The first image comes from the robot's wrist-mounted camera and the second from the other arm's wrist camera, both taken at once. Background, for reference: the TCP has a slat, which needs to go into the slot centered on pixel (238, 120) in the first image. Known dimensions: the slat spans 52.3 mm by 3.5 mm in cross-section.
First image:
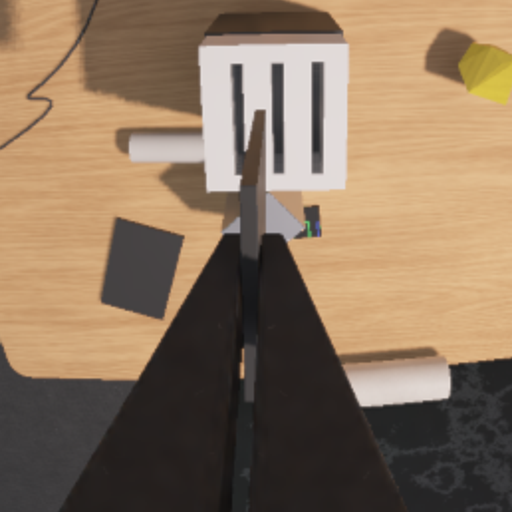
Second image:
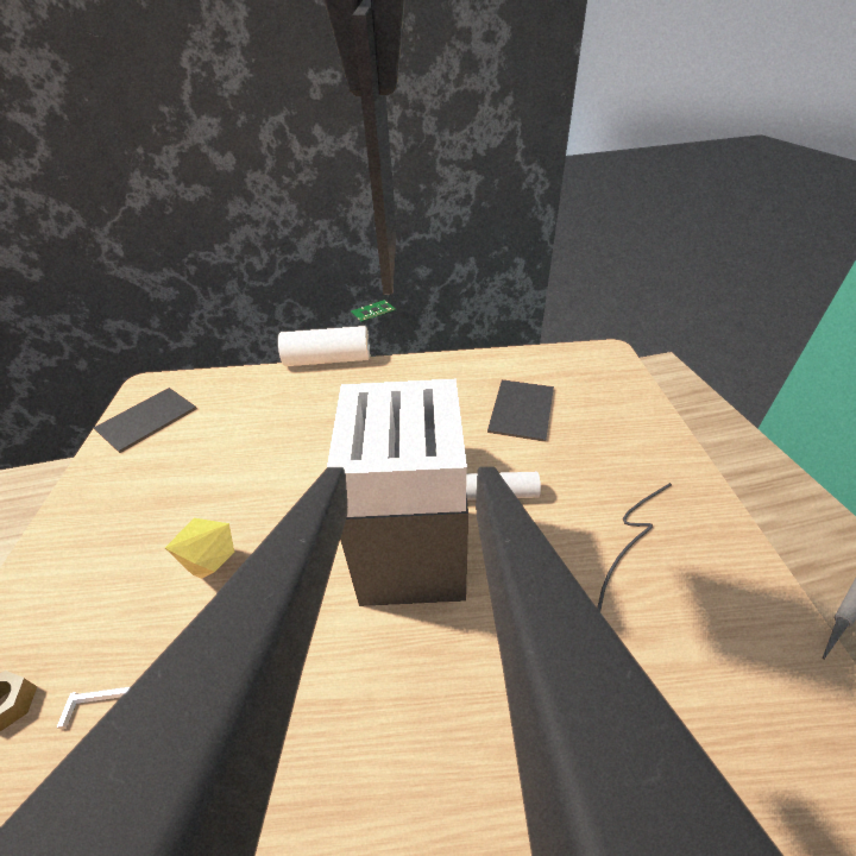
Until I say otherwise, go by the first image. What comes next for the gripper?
Swing the slat's back end 4° farther from the camera, pivoting on its leading end. Move the slat 12.0 mm left and 4.6 mm farther from the camera. Then guide it straight in.
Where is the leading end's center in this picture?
(260, 188)
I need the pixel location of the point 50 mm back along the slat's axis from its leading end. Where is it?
(255, 249)
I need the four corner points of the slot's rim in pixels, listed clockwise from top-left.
(230, 63), (242, 63), (246, 175), (234, 175)
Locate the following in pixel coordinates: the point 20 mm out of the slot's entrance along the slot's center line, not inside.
(235, 133)
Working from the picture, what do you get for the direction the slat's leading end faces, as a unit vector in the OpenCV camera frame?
[0.01, -0.30, 0.95]
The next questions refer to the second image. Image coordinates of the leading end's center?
(390, 260)
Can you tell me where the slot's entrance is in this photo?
(429, 420)
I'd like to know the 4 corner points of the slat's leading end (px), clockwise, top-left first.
(388, 232), (396, 231), (392, 294), (383, 295)
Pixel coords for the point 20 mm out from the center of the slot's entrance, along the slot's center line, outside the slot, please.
(427, 390)
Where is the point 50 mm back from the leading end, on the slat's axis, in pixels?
(377, 117)
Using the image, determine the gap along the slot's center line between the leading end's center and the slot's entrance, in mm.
89.5 mm
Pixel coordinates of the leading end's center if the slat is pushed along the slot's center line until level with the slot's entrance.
(406, 424)
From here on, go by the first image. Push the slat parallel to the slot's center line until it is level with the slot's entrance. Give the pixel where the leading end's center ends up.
(264, 114)
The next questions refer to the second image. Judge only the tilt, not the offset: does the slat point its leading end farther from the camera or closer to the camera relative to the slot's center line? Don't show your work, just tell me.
Farther
